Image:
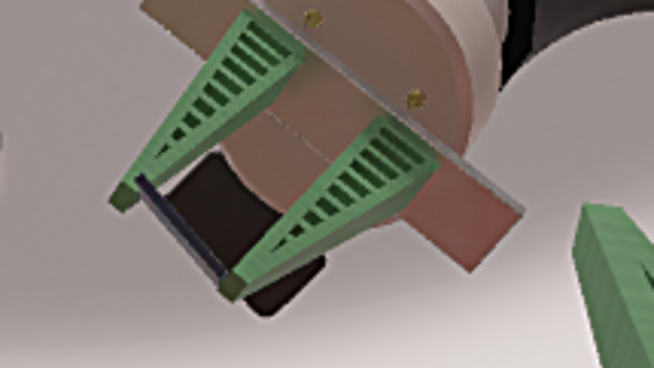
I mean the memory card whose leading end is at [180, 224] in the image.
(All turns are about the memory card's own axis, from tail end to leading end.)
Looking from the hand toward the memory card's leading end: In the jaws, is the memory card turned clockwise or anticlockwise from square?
Anticlockwise

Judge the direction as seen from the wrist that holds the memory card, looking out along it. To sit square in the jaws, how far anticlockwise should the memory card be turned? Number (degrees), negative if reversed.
-10

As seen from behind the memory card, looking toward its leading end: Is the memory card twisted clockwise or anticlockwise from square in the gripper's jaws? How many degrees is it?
Anticlockwise, 10°

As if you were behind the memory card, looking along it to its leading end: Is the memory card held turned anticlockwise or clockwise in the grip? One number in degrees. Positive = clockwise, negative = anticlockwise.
-10
